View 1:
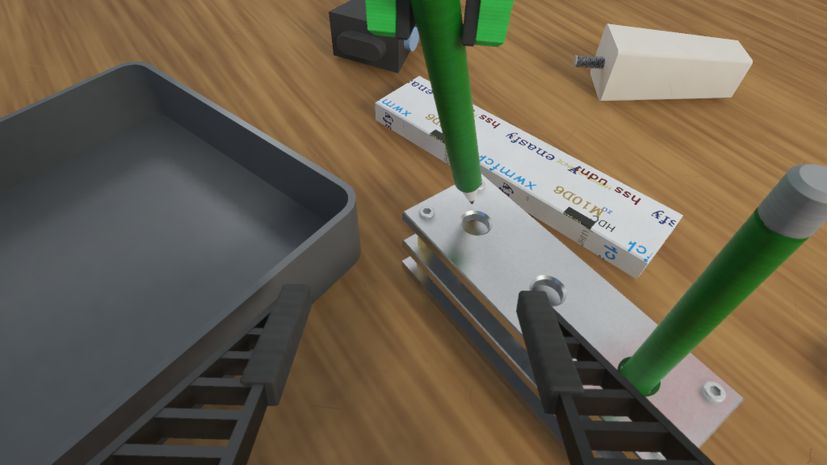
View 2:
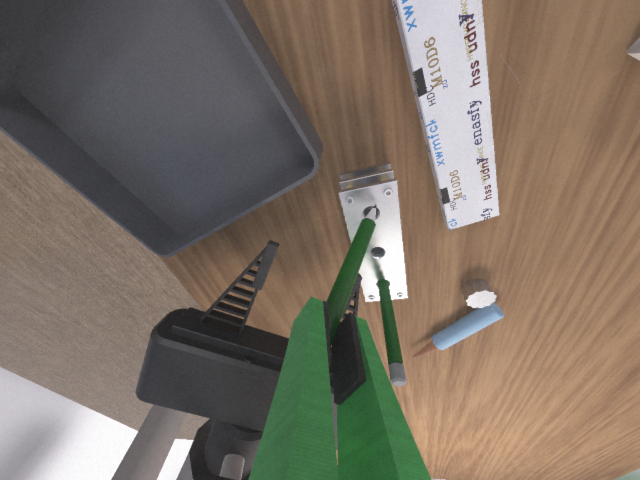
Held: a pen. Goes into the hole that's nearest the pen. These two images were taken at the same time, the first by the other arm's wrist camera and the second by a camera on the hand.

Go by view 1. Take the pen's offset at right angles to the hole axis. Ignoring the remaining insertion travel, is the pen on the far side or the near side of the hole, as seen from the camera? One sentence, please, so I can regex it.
It is on the far side.
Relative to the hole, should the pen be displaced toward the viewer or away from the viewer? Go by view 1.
Toward the viewer
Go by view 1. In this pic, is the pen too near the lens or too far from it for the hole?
Too far
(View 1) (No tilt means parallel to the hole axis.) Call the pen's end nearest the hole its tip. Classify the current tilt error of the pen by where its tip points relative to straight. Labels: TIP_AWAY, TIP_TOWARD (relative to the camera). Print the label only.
TIP_AWAY
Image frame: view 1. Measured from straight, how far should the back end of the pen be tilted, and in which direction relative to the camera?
20.4°, away from the camera
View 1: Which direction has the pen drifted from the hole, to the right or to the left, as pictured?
It has drifted to the left.
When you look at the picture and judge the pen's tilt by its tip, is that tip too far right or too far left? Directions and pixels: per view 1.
The tip is too far right.
